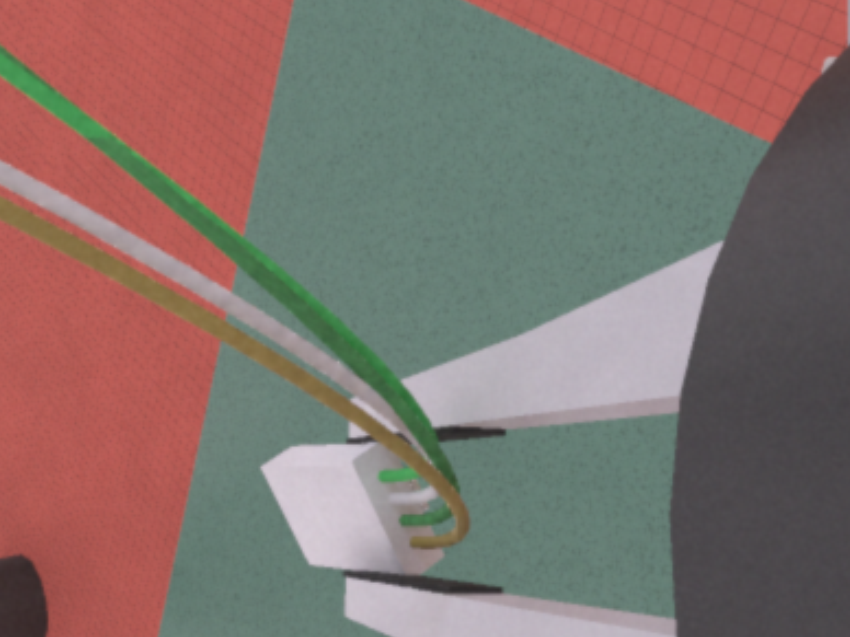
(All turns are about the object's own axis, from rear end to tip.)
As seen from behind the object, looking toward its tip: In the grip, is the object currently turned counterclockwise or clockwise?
Counterclockwise
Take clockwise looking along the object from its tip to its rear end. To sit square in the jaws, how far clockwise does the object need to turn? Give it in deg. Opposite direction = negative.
-32
